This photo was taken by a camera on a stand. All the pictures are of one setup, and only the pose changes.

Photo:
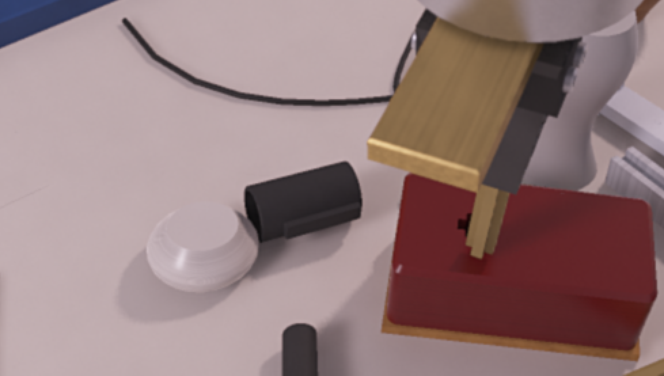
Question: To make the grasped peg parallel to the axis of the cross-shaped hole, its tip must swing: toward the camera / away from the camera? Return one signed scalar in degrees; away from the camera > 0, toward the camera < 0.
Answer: -6.4
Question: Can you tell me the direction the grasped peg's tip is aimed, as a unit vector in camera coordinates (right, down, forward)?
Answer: [-0.14, 0.63, 0.77]

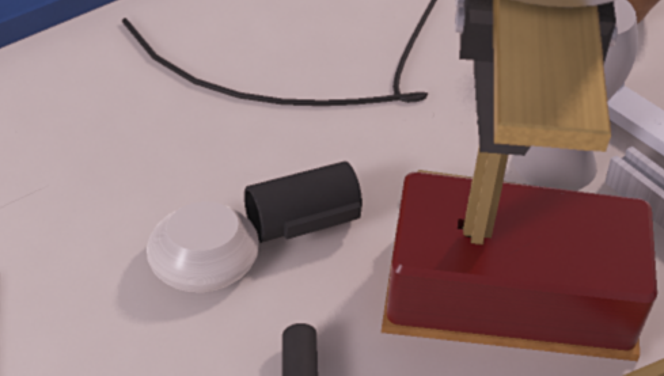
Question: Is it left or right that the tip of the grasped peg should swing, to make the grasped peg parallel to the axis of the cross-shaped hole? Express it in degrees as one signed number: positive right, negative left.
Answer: 0.0
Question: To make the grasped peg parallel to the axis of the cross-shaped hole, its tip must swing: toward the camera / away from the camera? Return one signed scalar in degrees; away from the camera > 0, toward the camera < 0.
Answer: 0.0
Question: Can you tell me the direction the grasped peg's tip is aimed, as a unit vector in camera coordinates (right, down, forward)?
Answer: [-0.14, 0.71, 0.69]

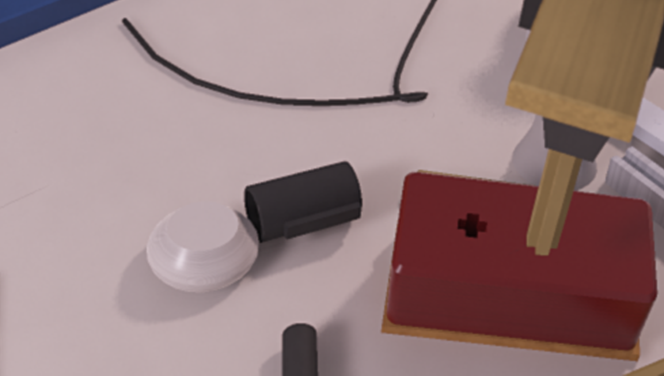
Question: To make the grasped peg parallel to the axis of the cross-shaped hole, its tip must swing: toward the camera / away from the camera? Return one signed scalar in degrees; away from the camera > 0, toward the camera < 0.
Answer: 0.7
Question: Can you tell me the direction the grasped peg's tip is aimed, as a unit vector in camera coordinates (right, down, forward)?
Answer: [-0.14, 0.72, 0.68]

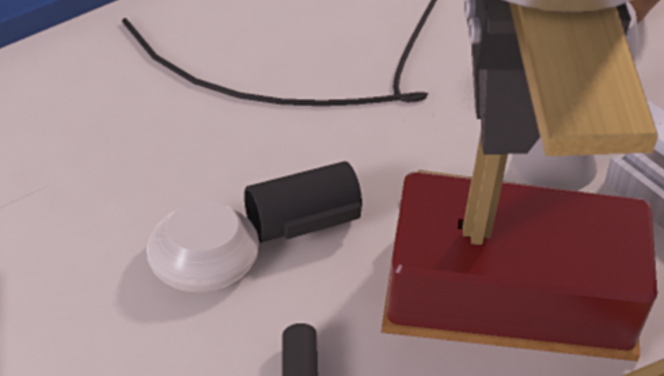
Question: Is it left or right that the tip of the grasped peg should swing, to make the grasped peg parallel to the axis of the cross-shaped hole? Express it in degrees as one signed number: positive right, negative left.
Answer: 0.0
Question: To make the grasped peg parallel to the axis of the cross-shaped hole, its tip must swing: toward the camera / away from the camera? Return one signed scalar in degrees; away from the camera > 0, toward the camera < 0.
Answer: 0.0
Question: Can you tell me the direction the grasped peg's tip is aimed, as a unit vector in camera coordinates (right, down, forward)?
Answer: [-0.14, 0.71, 0.69]

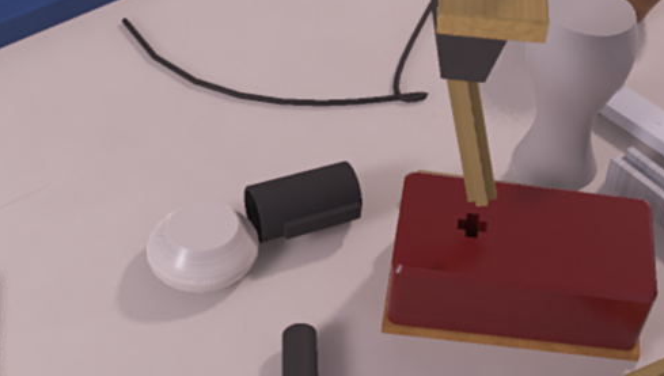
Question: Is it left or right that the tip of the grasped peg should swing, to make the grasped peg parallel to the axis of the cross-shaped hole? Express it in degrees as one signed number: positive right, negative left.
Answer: -16.6
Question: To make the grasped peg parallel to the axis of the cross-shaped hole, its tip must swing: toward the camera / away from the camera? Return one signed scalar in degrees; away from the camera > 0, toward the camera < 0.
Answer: 13.3
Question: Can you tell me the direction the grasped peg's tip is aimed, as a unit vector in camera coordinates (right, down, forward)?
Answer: [0.12, 0.87, 0.49]

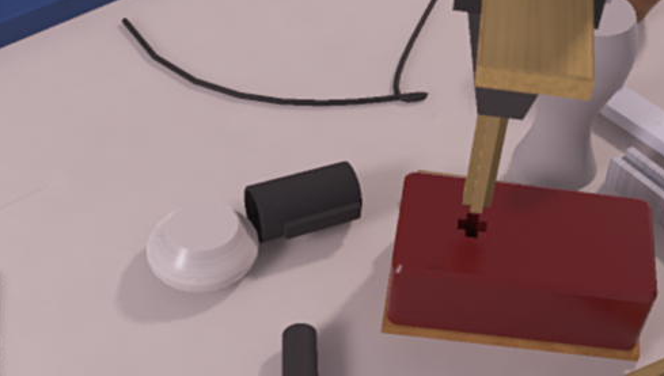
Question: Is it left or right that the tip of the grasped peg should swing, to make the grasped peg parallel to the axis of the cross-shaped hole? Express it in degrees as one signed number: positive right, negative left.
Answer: 0.0
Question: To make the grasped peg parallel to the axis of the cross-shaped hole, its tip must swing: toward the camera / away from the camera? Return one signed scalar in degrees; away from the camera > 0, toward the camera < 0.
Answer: 0.0
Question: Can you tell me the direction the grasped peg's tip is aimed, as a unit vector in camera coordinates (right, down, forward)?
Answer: [-0.14, 0.71, 0.69]

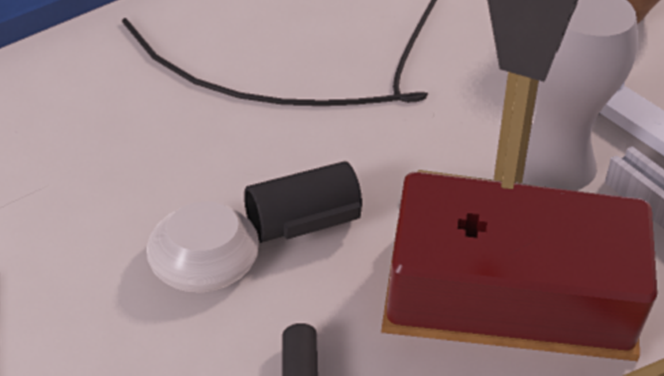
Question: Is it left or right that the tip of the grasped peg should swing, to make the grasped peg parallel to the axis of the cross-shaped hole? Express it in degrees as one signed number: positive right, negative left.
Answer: -2.6
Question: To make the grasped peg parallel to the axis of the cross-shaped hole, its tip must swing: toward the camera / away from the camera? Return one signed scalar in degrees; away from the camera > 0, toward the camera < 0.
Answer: 4.1
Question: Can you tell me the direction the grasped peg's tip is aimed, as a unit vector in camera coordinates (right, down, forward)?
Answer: [-0.10, 0.76, 0.64]

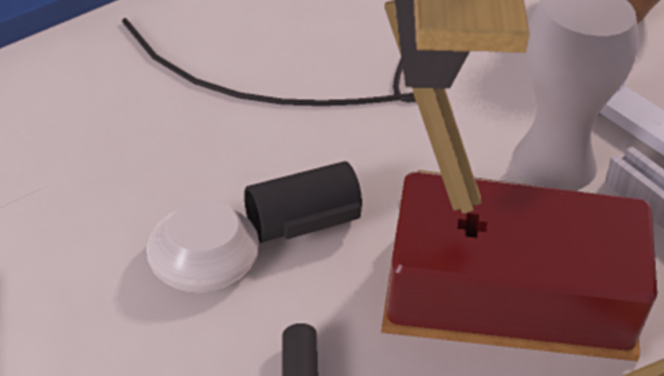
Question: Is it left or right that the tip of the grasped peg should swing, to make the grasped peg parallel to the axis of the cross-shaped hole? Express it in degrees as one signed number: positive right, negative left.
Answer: -23.5
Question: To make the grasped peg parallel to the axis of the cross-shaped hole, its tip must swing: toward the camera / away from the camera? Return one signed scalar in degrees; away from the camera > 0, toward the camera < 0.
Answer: 13.8
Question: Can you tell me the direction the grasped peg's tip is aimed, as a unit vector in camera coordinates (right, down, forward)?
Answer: [0.24, 0.85, 0.46]
